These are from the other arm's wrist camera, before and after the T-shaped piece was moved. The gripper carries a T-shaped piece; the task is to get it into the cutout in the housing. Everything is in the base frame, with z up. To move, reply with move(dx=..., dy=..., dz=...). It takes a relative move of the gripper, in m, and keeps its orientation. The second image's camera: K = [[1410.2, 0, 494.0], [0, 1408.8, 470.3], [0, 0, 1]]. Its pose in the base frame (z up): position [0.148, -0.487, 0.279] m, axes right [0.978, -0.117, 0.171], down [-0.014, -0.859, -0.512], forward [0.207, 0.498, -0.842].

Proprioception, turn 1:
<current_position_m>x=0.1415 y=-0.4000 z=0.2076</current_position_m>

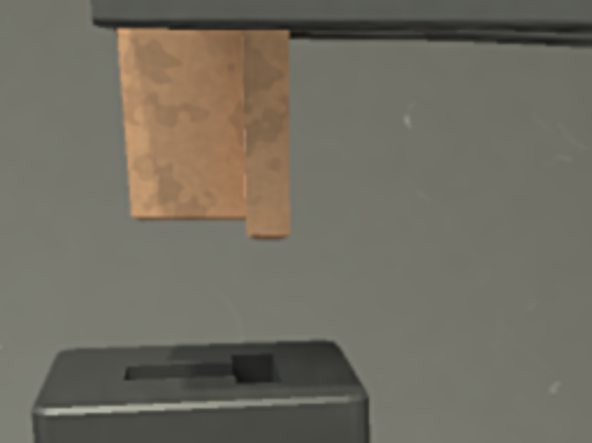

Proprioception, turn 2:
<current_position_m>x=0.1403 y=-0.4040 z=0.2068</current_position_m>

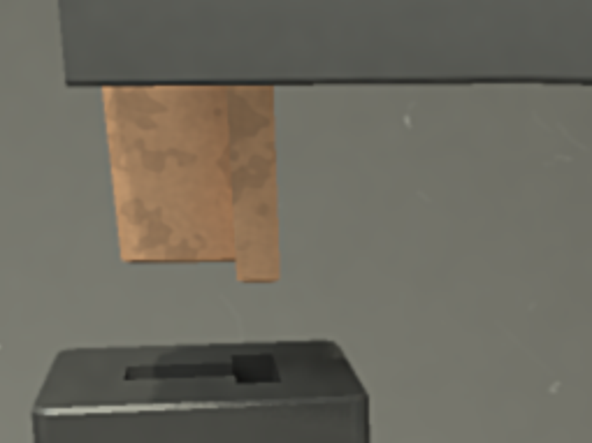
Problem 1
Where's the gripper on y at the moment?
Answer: -0.4040
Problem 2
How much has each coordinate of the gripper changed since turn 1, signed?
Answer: x=-0.0012 y=-0.0040 z=-0.0008
